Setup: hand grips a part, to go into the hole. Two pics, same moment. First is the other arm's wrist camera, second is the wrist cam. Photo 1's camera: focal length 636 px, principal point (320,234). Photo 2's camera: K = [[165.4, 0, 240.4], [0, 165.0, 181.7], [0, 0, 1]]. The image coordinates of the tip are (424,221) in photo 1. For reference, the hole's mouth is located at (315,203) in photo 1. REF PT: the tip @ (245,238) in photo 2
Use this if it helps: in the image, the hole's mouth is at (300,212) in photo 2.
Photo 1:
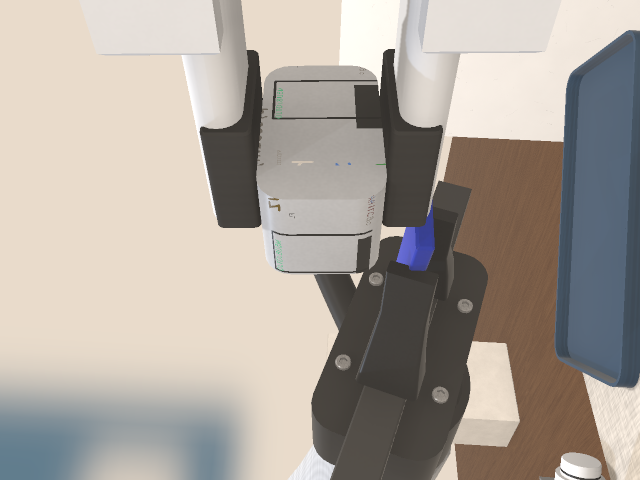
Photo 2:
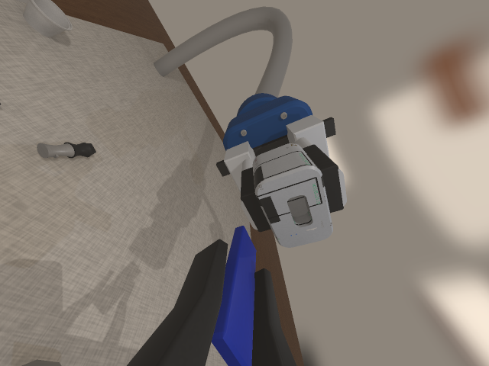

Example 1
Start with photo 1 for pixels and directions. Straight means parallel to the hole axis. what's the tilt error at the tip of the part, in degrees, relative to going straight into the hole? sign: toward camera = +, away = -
+14°
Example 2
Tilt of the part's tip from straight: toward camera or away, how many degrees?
Toward, 14°
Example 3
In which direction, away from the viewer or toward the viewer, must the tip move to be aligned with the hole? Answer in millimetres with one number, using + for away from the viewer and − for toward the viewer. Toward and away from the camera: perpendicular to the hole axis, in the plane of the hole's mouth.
+1
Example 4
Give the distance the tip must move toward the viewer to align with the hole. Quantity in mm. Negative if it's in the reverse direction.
-1
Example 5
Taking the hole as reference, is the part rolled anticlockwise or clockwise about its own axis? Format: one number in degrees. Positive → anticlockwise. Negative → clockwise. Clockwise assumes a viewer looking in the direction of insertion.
+2
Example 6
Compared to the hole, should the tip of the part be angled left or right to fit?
Left.
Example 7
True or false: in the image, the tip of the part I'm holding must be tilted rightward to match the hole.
False
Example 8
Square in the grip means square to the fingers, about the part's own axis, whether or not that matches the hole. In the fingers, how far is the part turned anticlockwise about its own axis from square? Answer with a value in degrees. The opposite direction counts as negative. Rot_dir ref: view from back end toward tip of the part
-20
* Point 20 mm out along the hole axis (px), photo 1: (316,253)
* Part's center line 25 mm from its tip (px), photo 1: (411,261)
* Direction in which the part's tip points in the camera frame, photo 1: [0.00, -0.42, -0.91]
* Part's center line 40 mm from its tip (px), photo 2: (230,352)
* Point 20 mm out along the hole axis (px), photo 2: (318,256)
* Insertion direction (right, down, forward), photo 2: [0.02, -0.53, 0.85]
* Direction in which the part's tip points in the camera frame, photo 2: [0.12, -0.32, 0.94]
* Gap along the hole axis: 2 mm
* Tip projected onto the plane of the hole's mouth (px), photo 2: (245,235)
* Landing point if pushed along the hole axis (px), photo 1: (425,215)
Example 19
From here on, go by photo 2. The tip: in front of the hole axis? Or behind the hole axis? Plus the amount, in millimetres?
Behind, 9 mm
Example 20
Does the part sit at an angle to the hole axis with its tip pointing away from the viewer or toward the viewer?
Away
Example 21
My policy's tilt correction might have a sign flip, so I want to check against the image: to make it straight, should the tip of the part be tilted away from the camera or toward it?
The tip should be tilted toward the camera.
